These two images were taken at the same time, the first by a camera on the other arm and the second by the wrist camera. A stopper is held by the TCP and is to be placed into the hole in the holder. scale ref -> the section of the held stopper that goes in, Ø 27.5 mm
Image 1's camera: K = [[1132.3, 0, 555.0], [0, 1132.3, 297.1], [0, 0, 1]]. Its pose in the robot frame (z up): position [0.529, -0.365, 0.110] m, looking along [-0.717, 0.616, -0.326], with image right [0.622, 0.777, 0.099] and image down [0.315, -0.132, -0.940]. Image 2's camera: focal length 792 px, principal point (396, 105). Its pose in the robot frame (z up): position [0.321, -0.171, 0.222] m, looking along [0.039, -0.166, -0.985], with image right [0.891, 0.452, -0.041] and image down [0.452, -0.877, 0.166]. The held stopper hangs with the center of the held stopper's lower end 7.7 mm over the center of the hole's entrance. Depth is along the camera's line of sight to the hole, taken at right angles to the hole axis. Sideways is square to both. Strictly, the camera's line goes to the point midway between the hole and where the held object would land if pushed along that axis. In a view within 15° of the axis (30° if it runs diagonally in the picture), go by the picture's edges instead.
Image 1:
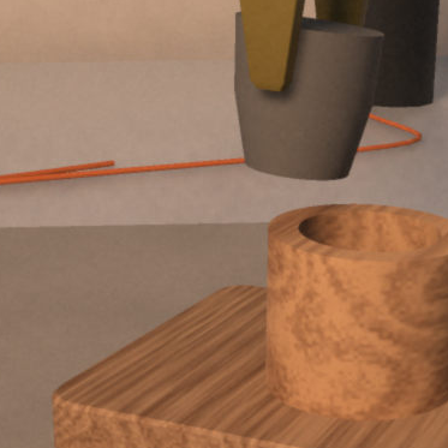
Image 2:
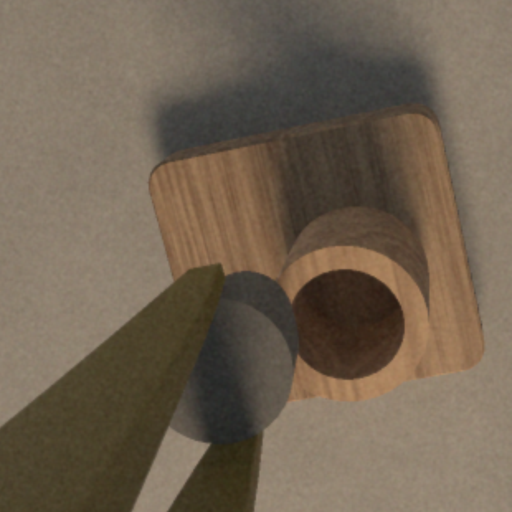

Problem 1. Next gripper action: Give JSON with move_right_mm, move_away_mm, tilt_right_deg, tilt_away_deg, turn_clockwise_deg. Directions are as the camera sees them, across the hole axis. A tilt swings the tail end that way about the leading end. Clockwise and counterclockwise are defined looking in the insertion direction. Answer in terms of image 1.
{"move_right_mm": 15.0, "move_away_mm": -16.9, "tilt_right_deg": -4, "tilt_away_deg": -2, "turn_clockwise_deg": 0}
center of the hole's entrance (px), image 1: (370, 230)
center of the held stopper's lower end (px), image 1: (297, 168)
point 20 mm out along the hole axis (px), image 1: (375, 130)
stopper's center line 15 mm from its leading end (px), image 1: (304, 96)
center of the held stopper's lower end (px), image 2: (247, 315)
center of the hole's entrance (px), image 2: (346, 325)
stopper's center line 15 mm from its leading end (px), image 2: (233, 341)
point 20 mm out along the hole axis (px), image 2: (336, 366)
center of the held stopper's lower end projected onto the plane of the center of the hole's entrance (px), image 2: (254, 301)
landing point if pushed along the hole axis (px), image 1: (296, 204)
